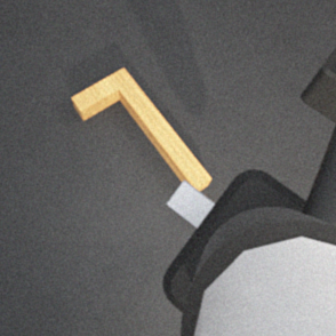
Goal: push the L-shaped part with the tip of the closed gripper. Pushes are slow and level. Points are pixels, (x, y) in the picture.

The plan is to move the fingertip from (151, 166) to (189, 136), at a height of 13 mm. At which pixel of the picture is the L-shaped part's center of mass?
(142, 121)

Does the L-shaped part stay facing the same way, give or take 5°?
No
